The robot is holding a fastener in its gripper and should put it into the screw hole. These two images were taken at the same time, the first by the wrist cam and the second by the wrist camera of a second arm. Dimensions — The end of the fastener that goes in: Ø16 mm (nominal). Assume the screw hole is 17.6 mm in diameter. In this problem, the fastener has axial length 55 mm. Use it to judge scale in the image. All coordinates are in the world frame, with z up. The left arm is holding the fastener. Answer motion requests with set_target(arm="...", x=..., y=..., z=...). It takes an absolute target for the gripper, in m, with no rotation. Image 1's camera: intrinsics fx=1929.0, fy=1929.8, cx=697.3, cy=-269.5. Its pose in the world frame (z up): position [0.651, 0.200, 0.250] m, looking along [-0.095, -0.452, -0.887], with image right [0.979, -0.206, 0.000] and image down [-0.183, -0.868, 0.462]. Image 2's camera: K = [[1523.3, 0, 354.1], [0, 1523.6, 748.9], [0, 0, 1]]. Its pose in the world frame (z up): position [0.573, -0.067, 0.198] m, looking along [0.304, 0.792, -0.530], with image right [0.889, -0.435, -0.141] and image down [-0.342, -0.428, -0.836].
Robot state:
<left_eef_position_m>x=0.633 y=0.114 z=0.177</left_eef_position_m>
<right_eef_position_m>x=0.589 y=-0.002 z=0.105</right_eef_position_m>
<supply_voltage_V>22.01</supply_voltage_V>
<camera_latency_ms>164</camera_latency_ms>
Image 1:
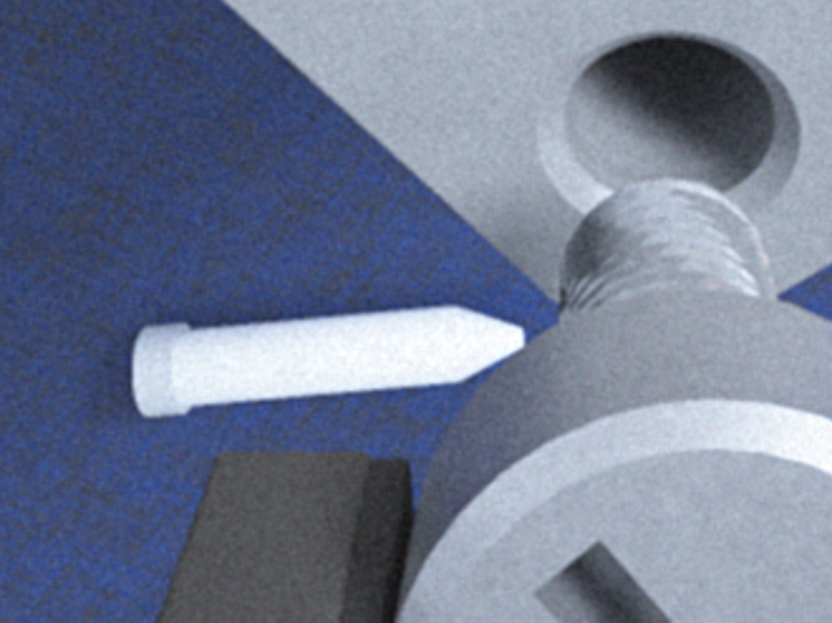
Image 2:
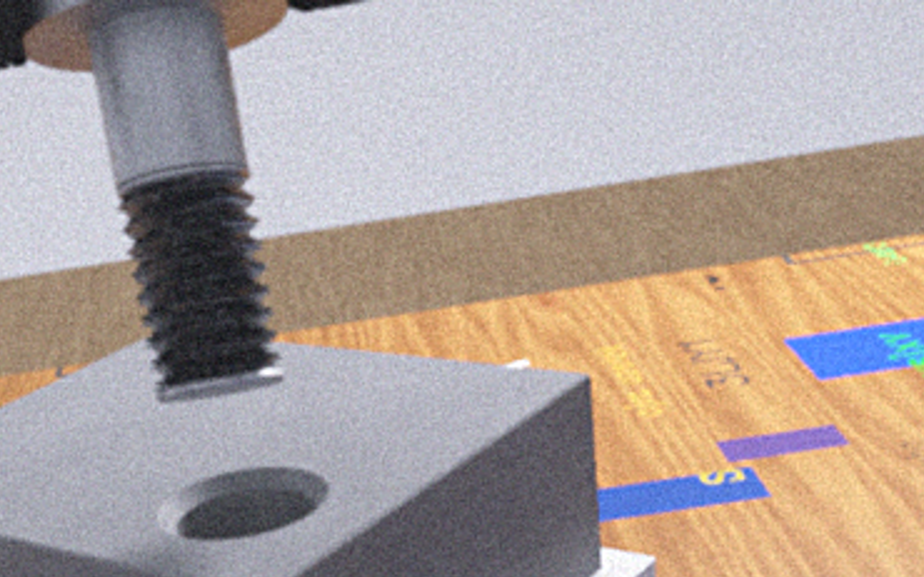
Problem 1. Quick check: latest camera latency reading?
164 ms

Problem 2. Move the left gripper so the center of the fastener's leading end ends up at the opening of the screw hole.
set_target(arm="left", x=0.633, y=0.115, z=0.163)
